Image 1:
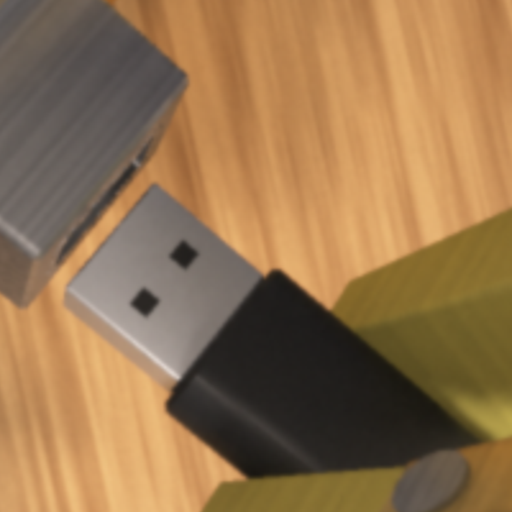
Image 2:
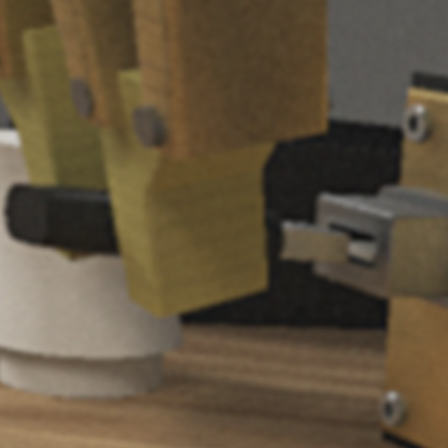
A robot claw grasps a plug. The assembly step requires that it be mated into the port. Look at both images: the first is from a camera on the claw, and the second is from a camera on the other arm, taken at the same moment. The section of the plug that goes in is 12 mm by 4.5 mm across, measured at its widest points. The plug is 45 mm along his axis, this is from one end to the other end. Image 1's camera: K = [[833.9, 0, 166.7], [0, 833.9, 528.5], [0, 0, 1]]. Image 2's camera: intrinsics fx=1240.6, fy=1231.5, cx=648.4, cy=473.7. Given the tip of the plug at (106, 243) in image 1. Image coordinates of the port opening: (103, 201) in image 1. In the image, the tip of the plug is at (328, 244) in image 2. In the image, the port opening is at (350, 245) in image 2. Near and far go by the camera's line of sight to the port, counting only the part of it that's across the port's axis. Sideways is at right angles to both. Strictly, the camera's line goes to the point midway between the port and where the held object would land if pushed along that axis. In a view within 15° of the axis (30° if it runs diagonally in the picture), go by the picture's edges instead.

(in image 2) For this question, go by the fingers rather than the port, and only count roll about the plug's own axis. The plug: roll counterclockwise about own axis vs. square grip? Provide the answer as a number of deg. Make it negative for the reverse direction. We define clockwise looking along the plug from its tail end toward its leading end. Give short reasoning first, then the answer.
Across its leading end, its midline runs from (327, 258) to (329, 229)
Square in the fingers, that would run from (325, 257) to (331, 230)
So it's rolled about 9° counterclockwise
Answer: +9
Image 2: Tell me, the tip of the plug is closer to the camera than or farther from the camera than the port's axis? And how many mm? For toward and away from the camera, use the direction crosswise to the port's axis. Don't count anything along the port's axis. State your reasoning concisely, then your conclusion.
Image 2: leading end at (328, 244), port at (350, 245)
Image 1: leading end at (106, 243), port at (103, 201)
Let g be the gap along the axis, d the offset away from image 2's camera, and s the offset downward in image 2
s ≈ -0.2 mm
In image 2 it looks 3.4 mm out along the axis: 0.83 g + 0.56 d = 3.4
In image 1 it looks 2.4 mm across the axis (down is positive): 0.96 d + 0.28 s = 2.4
Solving: g = 2.4 mm, d = 2.6 mm
Answer: 2.6 mm farther
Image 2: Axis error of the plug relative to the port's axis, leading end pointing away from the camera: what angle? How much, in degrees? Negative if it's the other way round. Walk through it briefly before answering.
If it were straight, the plug would be seen about 57° from end-on
It's seen about 57° from end-on
Its tail end leans 57 - 57 = 0°
Answer: 0
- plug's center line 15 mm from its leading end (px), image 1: (244, 358)
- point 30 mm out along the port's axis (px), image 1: (367, 427)
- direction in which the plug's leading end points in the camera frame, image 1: [-0.78, -0.62, -0.10]
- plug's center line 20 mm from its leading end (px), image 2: (207, 232)
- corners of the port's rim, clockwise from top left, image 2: (328, 221), (376, 236), (373, 270), (326, 254)
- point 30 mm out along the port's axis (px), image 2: (166, 242)
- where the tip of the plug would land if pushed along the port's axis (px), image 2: (341, 244)
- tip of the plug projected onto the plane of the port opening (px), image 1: (84, 225)
